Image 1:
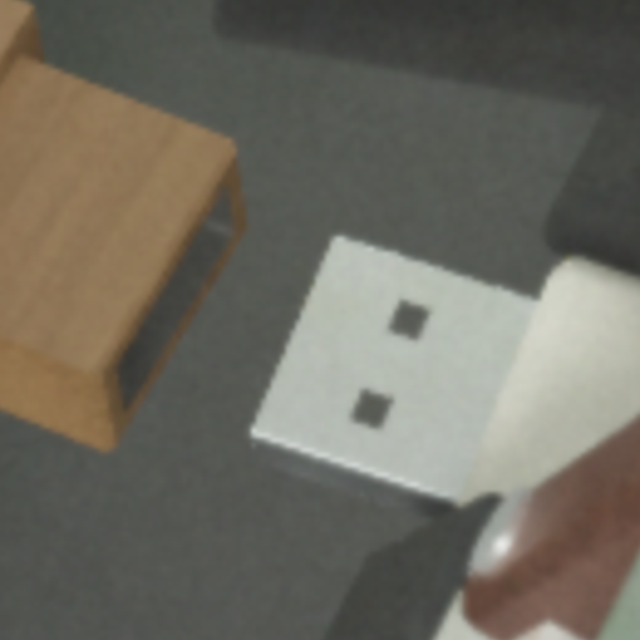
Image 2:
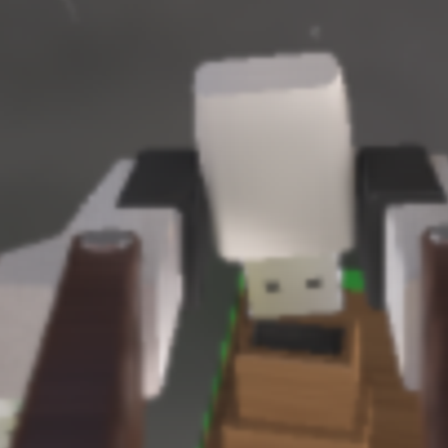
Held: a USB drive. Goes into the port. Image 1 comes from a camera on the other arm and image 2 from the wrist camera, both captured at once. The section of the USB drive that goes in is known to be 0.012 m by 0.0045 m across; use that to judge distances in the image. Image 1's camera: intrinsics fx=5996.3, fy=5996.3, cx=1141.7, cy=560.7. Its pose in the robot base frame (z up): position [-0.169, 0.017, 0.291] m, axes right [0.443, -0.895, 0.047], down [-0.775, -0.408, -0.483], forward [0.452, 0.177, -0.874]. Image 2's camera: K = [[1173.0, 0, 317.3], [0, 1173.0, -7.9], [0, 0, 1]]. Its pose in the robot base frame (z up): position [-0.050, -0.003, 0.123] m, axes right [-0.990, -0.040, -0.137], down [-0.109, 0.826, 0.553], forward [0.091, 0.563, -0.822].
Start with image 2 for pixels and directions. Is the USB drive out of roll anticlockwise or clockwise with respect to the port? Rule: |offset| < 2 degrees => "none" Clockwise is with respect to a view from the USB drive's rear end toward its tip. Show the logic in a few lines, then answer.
Across its tip, its midline runs from (252, 306) to (342, 299)
Matched to the port, that would run from (252, 300) to (342, 304)
So it's rolled about 9° anticlockwise
Answer: Anticlockwise

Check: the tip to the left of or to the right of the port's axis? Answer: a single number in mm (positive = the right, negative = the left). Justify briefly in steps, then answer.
Tip at (297, 302), port at (297, 337)
Gap along the axis ≈ 7.0 mm
Pushed straight in, it lands at (298, 338)
Its miss has a component of 0.8 px to the right
Scale that way ≈ 7.4 px/mm
Offset = 0.8 / 7.4 = 0.1 mm
Answer: 0.1

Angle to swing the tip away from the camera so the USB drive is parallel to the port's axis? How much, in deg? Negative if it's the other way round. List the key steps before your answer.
If it were straight, the USB drive would be seen about 41° from end-on
It's seen about 43° from end-on
Its rear end leans 43 - 41 = 2° further from the camera, so its tip points nearer to the camera
Answer: 2

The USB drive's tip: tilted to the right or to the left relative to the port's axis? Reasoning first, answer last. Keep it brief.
Tip at (297, 302)
30 mm back along its center line: (273, 126)
If it were straight, that would be at (291, 128)
The difference has a component of 18.8 px to the left
At about 8.51 px/mm, that's 18.8 / 8.51 = 2.2 mm
Its rear end leans asin(2.2 / 30) = 4° that way, so its tip points to the right
Answer: Right
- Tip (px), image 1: (294, 347)
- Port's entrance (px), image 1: (176, 298)
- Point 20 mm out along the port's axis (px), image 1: (518, 436)
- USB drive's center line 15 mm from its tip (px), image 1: (561, 434)
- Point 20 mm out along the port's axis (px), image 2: (294, 231)
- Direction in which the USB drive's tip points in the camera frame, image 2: [0.09, 0.84, 0.54]
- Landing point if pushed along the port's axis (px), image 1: (174, 299)
